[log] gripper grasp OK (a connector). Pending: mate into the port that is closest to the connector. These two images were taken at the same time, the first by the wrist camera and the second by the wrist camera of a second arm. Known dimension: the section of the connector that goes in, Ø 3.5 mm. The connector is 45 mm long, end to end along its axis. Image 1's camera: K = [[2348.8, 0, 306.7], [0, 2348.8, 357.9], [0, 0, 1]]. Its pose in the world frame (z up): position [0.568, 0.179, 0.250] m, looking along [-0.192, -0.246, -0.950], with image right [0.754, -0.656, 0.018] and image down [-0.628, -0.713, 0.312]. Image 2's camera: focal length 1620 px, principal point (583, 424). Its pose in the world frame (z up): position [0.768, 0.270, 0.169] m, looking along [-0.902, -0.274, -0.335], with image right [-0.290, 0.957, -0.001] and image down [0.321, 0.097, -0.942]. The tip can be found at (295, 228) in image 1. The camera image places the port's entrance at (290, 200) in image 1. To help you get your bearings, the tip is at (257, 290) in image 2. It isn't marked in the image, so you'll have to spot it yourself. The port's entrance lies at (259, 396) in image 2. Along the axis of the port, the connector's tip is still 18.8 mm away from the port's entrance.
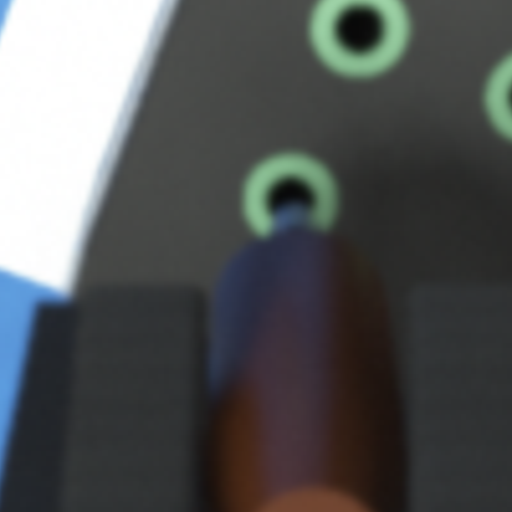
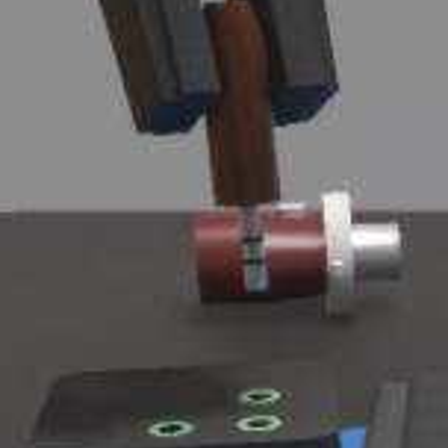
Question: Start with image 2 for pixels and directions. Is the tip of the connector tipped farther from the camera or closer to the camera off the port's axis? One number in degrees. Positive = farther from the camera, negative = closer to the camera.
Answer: -5
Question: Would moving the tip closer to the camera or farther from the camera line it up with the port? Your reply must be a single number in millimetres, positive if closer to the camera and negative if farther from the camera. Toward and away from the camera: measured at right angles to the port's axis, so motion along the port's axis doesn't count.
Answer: -3
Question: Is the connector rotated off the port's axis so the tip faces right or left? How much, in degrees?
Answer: Right, 2 deg
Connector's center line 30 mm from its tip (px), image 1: (306, 422)
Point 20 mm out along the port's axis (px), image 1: (293, 276)
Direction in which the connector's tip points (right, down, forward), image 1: [-0.02, -0.40, 0.92]
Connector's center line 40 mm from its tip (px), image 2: (229, 32)
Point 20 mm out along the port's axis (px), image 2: (251, 278)
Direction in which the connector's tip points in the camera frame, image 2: [0.05, 0.96, 0.26]
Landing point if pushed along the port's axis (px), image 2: (265, 401)
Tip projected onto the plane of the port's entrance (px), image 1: (292, 161)
